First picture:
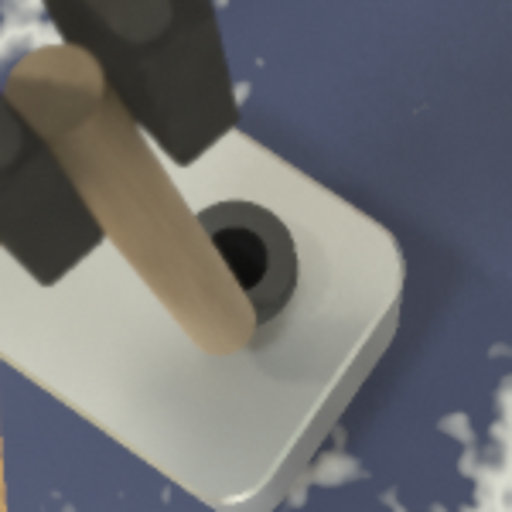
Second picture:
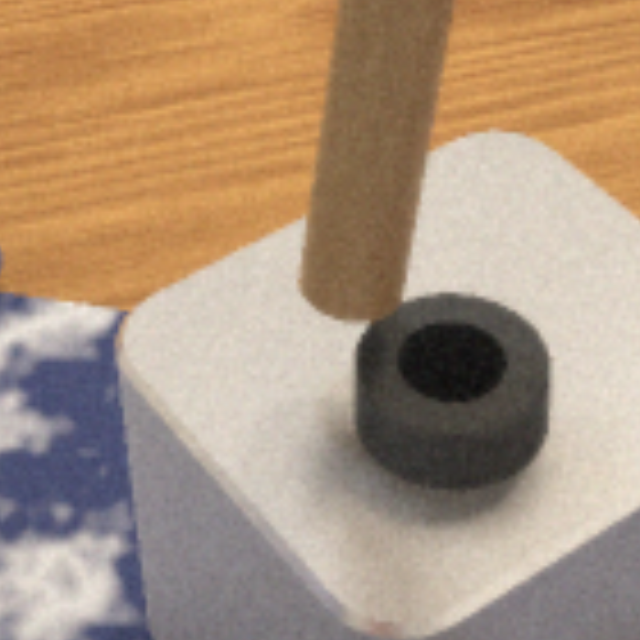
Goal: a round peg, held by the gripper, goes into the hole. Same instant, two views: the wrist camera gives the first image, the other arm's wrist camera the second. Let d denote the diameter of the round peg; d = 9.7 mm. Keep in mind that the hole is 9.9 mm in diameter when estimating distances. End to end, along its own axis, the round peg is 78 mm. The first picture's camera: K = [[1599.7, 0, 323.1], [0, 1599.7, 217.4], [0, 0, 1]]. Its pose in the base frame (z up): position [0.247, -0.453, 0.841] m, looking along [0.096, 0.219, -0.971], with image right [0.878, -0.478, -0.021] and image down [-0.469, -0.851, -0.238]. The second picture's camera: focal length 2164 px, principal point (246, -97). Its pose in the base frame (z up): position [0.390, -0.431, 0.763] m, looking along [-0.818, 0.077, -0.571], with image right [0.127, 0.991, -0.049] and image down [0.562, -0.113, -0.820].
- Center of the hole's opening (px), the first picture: (234, 259)
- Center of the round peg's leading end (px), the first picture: (221, 322)
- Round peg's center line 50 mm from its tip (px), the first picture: (129, 195)
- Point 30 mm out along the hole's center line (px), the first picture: (216, 209)
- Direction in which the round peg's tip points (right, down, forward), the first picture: [0.14, 0.34, 0.93]
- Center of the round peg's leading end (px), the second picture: (350, 286)
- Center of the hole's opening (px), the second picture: (451, 361)
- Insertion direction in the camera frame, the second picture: [0.05, 0.82, 0.57]
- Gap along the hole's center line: 5 mm
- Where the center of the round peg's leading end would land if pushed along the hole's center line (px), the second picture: (351, 325)
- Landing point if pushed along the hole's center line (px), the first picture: (224, 328)

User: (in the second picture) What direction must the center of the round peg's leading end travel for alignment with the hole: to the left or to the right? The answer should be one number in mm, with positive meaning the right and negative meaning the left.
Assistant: 9

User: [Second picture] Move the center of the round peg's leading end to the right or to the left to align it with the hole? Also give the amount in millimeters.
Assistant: Right, 9 mm

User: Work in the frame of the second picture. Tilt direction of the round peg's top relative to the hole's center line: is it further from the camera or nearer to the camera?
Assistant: Further

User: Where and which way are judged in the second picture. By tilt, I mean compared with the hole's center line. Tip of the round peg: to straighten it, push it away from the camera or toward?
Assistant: Away

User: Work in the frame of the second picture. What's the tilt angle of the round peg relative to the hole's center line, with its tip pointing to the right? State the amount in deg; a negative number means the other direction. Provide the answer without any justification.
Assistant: -8

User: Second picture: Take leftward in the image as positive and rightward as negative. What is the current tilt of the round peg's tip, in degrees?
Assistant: 8°

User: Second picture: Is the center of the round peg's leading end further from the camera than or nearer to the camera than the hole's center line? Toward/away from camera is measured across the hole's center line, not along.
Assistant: Further

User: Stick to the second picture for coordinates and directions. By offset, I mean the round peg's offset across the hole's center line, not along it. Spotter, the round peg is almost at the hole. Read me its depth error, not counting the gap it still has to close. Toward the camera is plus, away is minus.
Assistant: -4 mm

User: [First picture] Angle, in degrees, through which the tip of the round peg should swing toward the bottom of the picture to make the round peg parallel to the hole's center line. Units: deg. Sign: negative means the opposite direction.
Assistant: -6

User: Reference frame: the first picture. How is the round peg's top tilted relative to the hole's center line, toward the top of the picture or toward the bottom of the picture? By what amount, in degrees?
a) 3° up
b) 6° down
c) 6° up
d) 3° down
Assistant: c
